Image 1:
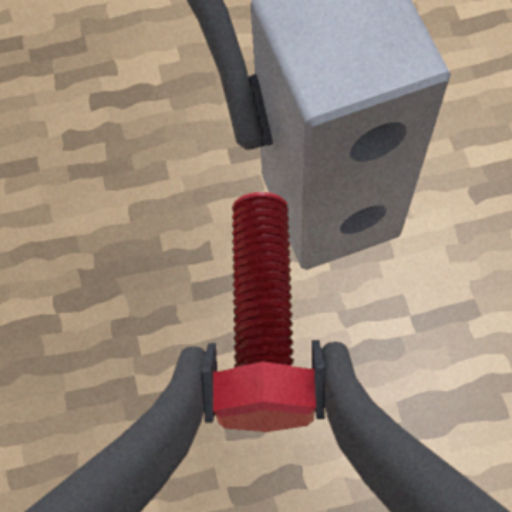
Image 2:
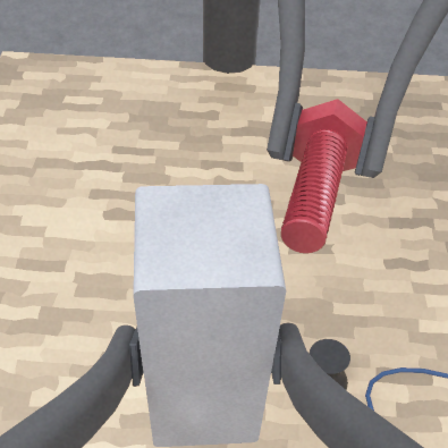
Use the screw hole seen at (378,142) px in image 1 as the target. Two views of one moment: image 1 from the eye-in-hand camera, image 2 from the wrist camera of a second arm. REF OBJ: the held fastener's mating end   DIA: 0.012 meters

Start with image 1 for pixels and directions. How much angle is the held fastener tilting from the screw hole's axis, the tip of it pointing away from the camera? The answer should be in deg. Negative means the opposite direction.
5
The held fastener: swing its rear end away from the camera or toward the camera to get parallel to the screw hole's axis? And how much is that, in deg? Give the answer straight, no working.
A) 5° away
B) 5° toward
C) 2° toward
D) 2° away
A
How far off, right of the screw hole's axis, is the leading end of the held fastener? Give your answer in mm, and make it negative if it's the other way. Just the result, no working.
-27.1
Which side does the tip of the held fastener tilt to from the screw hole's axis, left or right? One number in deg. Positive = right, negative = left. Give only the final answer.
18
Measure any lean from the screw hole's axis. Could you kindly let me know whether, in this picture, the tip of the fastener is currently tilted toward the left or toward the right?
The tip is tilted toward the right.
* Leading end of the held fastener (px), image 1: [260, 205]
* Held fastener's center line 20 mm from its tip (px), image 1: [262, 294]
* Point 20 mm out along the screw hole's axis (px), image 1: [418, 225]
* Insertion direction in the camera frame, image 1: [-0.35, -0.89, 0.28]
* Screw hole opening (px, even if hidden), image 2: [197, 231]
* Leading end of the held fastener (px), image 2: [302, 237]
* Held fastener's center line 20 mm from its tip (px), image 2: [316, 186]
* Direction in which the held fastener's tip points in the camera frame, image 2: [-0.26, 0.79, -0.55]
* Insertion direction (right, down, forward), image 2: [0.07, 0.82, -0.57]
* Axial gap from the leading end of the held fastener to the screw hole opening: 1.9 mm
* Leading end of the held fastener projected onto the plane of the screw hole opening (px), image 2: [303, 243]
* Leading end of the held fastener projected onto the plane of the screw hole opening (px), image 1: [257, 197]
